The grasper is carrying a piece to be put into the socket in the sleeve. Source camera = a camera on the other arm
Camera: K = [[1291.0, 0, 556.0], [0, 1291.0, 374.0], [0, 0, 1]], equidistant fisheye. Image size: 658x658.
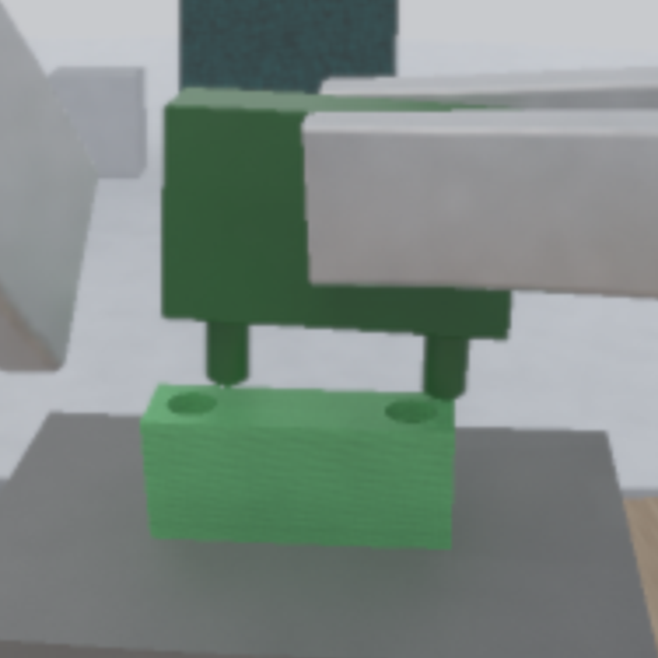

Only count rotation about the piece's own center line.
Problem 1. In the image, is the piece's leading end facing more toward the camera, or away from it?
Away
